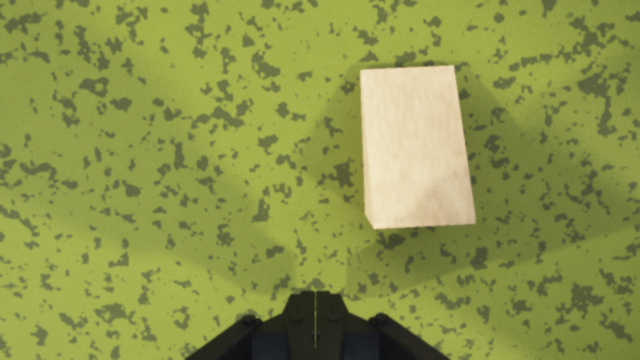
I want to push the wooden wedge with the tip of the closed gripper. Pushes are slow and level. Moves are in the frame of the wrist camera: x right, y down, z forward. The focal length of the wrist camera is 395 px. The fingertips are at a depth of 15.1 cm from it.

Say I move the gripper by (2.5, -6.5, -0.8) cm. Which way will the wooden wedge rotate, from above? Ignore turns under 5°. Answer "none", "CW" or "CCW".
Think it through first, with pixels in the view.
The push goes from (315, 314) to (384, 143).
In the view, it goes mostly up.
The center of mass is at (412, 162). Projected to the push's height, it's at (417, 163).
The push's line passes left of the center of mass.
Pushing up, left of the center of mass, turns it clockwise.
Answer: CW

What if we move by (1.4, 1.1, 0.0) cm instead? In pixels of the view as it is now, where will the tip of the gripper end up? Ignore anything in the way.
(352, 342)

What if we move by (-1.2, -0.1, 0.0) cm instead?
(284, 312)
